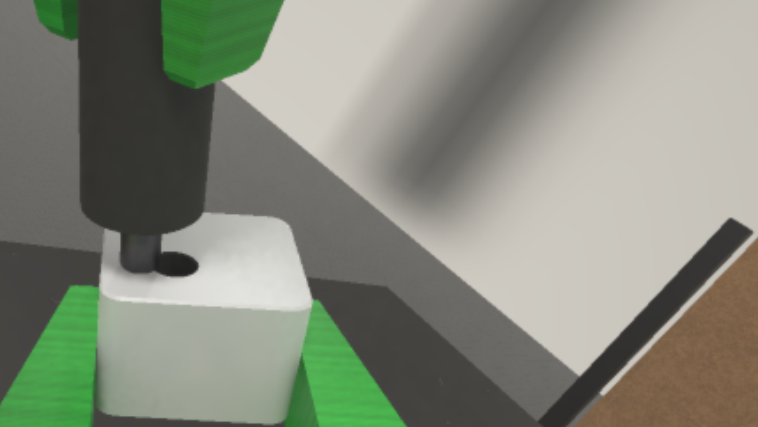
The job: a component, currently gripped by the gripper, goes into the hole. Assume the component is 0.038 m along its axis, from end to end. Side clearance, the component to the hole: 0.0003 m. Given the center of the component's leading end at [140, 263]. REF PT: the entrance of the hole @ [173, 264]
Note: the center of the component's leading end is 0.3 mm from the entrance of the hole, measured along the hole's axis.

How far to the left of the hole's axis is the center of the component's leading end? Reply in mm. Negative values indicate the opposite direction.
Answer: 4.1

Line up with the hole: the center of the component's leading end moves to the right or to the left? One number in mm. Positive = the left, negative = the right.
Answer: -4.1

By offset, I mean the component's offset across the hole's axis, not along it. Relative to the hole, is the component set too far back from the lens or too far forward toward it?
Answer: Too far forward toward the lens, 1.1 mm.

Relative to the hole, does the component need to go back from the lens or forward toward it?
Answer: Back from the lens, 1.1 mm.

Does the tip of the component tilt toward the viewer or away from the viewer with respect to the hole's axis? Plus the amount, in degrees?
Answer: Away, 2°

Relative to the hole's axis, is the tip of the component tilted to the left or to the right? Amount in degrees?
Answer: Right, 2°

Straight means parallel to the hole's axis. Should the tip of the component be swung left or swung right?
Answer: It should be swung left.
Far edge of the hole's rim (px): [174, 252]
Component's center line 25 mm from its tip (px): [147, 58]
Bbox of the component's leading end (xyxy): [119, 252, 160, 274]
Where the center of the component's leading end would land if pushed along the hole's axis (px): [139, 265]
